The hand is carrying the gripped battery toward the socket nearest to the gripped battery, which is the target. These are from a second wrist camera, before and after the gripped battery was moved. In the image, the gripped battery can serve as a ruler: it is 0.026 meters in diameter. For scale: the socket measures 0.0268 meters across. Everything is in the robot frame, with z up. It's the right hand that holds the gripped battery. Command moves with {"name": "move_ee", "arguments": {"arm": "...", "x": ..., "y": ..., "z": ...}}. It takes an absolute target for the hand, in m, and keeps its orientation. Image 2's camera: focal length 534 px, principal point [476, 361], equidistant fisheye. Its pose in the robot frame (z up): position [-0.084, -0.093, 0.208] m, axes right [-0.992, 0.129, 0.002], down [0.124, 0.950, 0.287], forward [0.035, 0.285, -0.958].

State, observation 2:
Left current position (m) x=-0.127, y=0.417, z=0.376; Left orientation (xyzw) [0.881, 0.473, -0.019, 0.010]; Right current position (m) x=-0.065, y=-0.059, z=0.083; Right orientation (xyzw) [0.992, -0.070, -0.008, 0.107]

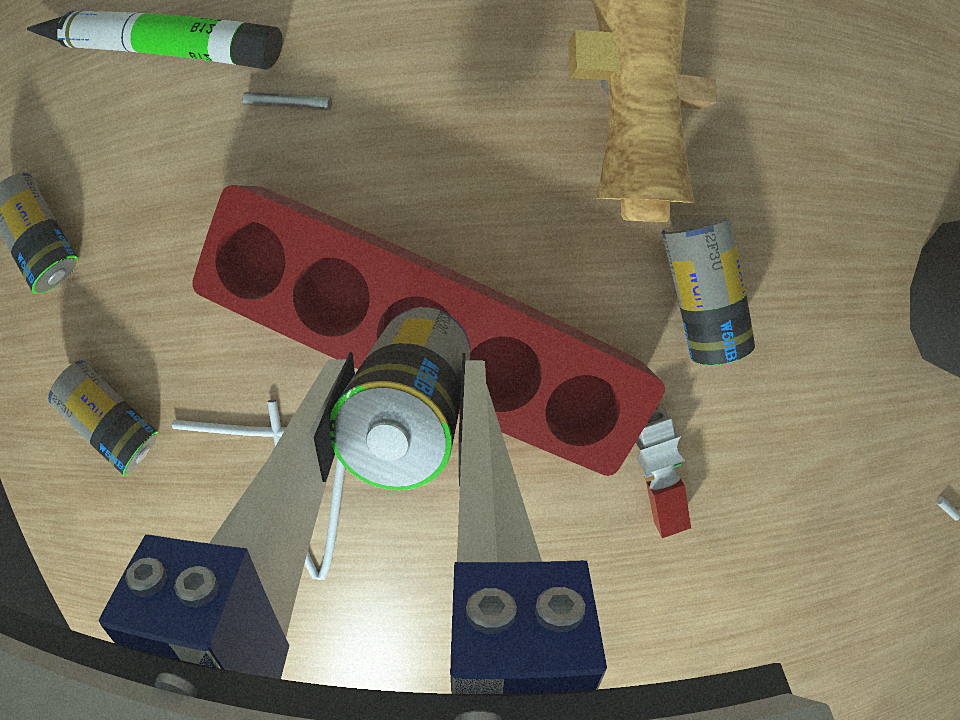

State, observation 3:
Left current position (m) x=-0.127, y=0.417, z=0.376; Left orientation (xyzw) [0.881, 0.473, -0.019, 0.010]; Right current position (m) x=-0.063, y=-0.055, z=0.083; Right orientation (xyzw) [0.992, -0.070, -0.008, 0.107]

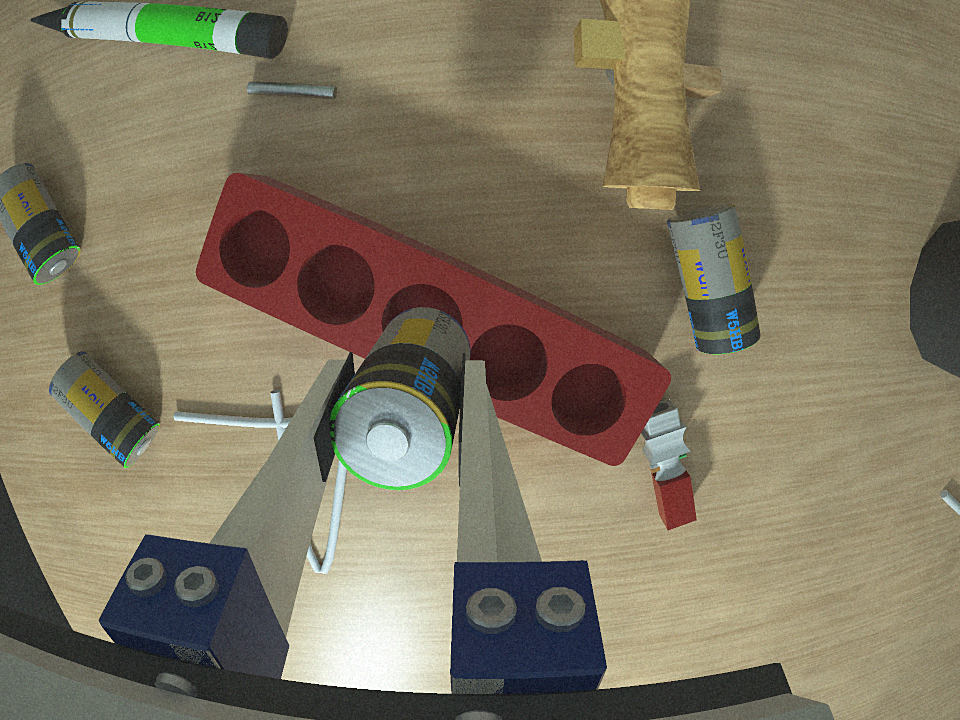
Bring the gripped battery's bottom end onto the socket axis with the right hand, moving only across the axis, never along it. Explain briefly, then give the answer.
Now at x=-0.063, y=-0.055, z=0.083
Move by x=0.003, y=-0.003, z=0.000
x: -0.063 + 0.003 = -0.060
y: -0.055 - 0.003 = -0.058
z: 0.083 + 0.000 = 0.083
Answer: {"name": "move_ee", "arguments": {"arm": "right", "x": -0.060, "y": -0.058, "z": 0.083}}

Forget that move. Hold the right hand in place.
{"name": "move_ee", "arguments": {"arm": "right", "x": -0.063, "y": -0.055, "z": 0.083}}
